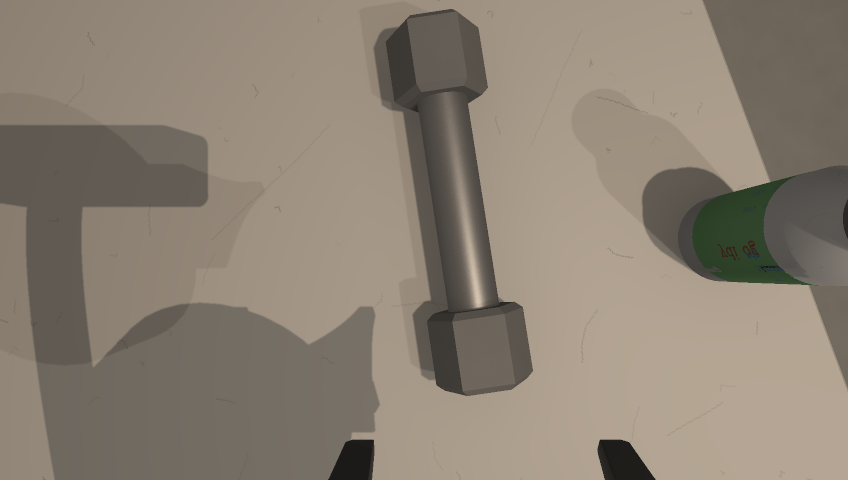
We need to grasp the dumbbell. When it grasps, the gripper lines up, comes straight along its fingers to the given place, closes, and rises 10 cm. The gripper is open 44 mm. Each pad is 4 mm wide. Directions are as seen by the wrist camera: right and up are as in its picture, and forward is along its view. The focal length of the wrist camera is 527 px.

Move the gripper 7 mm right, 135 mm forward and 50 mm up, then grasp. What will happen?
It slips out of the fingers as they lift.
